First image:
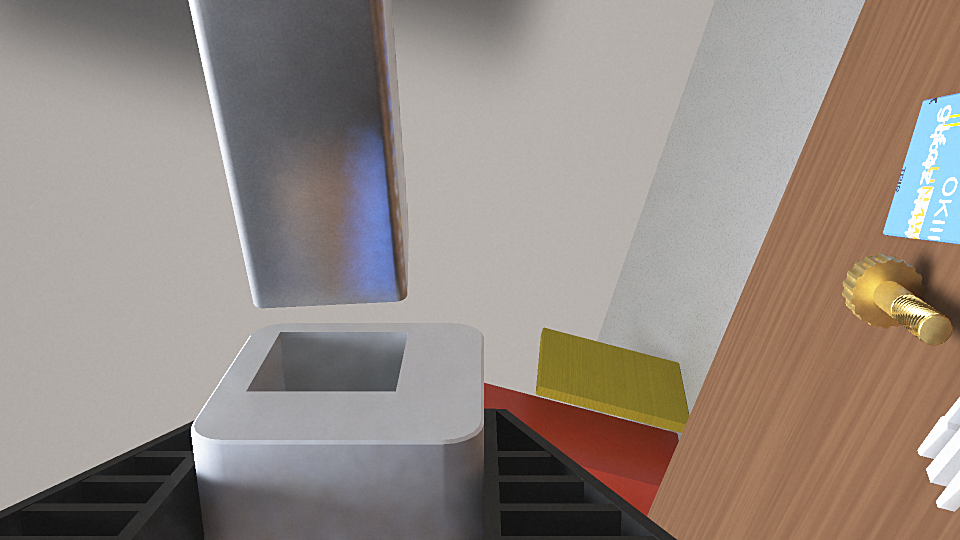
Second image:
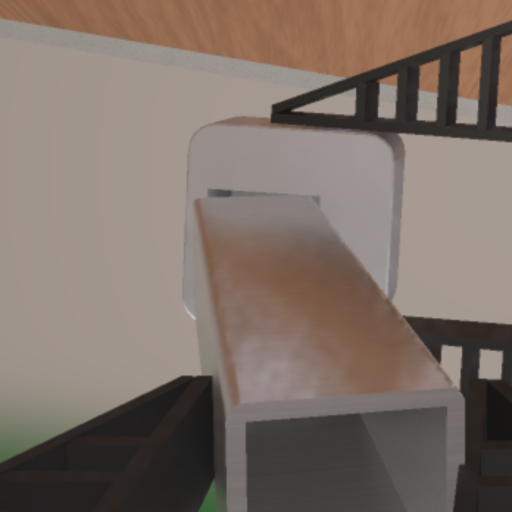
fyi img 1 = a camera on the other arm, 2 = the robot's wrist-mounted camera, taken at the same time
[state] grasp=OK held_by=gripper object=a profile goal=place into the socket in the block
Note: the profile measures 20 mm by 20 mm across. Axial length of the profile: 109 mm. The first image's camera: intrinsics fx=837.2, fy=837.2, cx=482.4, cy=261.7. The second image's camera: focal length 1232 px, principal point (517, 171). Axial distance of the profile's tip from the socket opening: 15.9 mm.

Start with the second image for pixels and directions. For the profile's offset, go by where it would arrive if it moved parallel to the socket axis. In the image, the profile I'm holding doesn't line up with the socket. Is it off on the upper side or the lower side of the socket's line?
upper

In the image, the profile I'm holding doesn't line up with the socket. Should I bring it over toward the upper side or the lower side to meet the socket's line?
lower

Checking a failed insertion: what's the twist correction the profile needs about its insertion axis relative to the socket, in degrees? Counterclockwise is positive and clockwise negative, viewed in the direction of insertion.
-3°

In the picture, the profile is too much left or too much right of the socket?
Too much right

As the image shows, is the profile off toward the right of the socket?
Yes

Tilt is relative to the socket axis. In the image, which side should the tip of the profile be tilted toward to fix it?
Right

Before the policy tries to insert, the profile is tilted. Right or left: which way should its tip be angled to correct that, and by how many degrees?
Right, 16 degrees

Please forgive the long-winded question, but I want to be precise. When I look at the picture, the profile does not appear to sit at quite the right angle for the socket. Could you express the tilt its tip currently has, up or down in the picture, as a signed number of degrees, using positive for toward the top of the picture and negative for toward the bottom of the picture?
+2°

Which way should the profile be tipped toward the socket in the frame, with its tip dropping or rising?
dropping

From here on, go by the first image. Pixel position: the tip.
(336, 261)

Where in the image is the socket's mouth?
(333, 359)

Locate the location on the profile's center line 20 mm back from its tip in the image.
(318, 130)

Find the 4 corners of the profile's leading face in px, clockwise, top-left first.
(274, 226), (409, 220), (407, 301), (251, 308)

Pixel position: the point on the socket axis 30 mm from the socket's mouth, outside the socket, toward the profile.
(321, 158)

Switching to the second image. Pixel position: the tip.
(254, 254)

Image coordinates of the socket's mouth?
(261, 247)

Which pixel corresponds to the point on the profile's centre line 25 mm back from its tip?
(266, 287)

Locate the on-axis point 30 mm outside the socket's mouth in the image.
(222, 279)

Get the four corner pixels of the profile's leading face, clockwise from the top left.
(191, 198), (313, 194), (314, 309), (194, 315)

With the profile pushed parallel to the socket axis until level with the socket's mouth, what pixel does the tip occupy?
(272, 239)

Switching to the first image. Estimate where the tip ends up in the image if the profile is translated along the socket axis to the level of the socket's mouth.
(342, 365)
